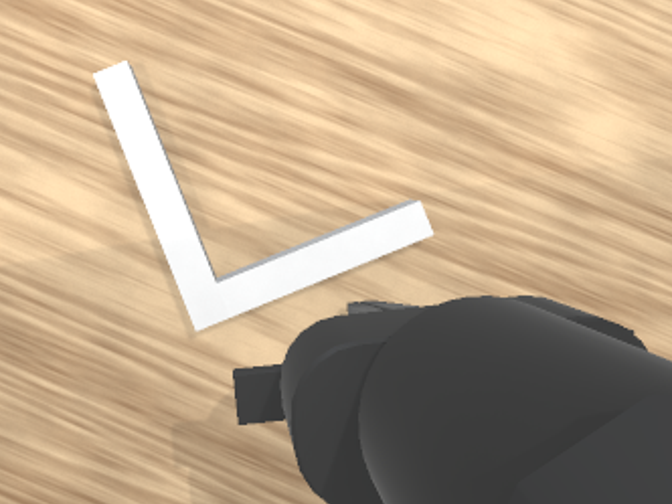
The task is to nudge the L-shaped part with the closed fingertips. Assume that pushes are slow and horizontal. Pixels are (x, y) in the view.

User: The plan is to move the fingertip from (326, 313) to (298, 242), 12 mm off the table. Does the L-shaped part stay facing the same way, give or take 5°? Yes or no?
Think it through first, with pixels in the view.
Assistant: In the view, it goes mostly up.
The center of mass is at (233, 222).
The push's line passes right of the center of mass.
Pushing up, right of the center of mass, turns it counterclockwise.
Answer: No
